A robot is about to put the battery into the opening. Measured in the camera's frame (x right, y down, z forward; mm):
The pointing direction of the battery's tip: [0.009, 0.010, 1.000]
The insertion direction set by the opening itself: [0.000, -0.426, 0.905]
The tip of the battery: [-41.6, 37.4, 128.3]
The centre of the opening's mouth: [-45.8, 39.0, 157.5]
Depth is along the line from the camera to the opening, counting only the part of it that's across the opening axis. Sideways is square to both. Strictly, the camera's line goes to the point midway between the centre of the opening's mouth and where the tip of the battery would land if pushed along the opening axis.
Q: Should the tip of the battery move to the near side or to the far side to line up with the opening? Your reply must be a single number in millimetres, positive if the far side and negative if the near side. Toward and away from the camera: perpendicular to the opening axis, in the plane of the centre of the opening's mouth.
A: +14.3
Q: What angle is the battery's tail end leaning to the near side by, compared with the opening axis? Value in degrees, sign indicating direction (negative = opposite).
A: +24
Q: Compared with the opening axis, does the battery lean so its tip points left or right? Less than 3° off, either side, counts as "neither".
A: right
